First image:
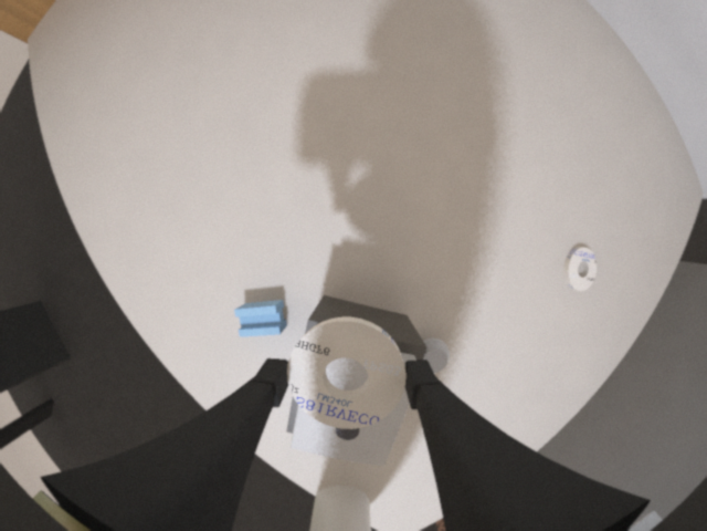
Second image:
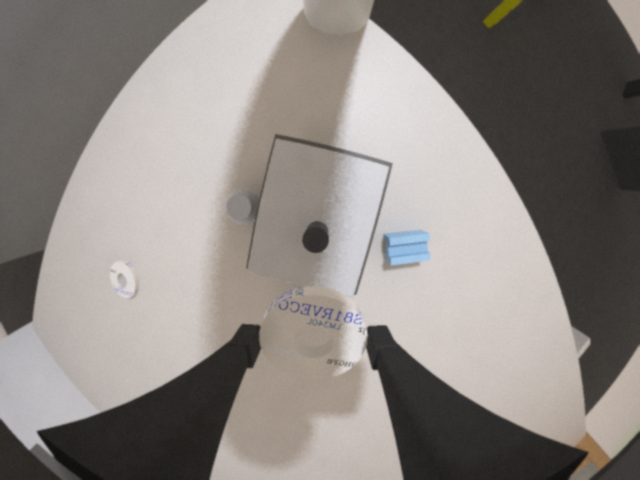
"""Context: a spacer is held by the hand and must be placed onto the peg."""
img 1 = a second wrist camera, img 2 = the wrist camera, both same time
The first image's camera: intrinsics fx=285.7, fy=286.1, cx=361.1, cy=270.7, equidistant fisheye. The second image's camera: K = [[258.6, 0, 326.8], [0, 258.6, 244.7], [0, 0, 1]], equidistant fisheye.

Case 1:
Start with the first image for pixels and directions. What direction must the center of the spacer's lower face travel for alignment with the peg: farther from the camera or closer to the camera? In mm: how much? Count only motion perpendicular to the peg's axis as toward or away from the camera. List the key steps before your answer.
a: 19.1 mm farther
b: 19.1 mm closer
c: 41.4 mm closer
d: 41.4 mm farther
Leading end at (347, 371), peg at (347, 431)
Gap along the axis ≈ 10.7 mm
Pushed straight on, it lands at (348, 361)
Its miss has a component of 69.9 px closer to the camera
Scale that way ≈ 1.69 px/mm
Offset = 69.9 / 1.69 = 41.4 mm
Final answer: d

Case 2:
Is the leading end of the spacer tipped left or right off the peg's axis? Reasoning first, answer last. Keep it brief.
Leading end at (347, 371)
10 mm back along its center line: (345, 380)
If it were straight, that would be at (346, 382)
The difference has a component of 1.2 px left
At about 2.54 px/mm, that's 1.2 / 2.54 = 0.5 mm
Its back end leans asin(0.5 / 10) = 3° that way, so its leading end points right
Final answer: Right

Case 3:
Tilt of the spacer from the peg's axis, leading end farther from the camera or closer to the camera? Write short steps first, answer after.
If it were straight, the spacer would be seen about 26° from end-on
It's seen about 22° from end-on
Its back end leans 26 - 22 = 4° closer to the camera, so its leading end points farther from the camera
Final answer: Farther
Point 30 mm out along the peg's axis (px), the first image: (345, 471)
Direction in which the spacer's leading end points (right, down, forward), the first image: [0.03, -0.03, 1.00]
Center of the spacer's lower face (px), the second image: (313, 331)
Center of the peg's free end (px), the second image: (315, 240)
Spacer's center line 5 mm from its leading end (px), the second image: (313, 337)
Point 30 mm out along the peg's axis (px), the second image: (312, 255)
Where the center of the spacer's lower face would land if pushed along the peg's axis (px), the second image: (314, 320)

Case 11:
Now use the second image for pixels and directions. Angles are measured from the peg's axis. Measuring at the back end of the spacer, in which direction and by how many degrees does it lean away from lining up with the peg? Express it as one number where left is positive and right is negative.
-3°
